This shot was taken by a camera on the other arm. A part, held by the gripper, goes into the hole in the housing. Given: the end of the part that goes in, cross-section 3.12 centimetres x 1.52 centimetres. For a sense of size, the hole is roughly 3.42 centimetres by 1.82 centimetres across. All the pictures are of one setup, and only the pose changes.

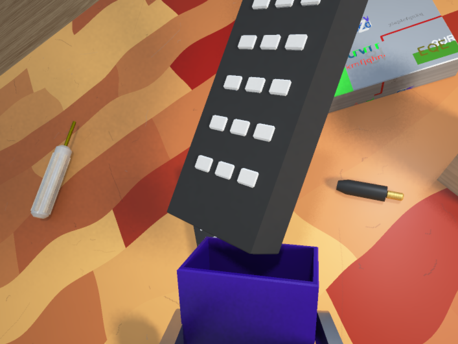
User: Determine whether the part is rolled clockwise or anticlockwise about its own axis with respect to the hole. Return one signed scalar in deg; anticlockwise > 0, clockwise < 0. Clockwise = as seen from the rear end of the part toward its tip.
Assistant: -23
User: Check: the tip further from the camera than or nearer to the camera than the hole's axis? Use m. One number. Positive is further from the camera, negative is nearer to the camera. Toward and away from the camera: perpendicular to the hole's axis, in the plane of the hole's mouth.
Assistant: 0.003
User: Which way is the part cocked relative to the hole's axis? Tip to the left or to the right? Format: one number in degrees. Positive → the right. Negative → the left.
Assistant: -21
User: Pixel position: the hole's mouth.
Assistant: x=253, y=256
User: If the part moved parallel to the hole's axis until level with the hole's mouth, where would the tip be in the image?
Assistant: x=221, y=253
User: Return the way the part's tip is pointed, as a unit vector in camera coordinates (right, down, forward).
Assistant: [-0.34, 0.94, -0.01]

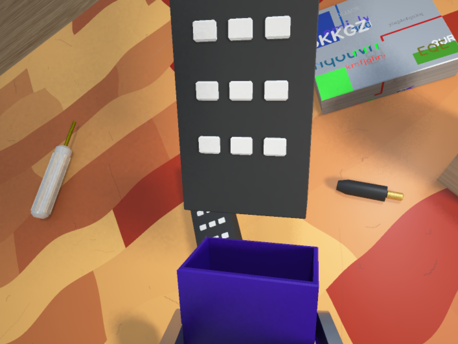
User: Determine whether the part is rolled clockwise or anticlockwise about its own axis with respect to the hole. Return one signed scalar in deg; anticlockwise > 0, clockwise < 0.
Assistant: 0
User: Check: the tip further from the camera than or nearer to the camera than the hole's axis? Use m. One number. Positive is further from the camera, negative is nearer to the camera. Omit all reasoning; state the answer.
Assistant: 0.001
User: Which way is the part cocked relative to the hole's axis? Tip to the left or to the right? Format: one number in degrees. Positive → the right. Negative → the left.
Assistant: 0
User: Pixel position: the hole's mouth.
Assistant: x=253, y=256
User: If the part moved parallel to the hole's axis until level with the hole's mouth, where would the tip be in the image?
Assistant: x=249, y=255
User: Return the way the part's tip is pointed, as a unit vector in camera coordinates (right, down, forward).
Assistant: [-0.01, 0.96, 0.28]
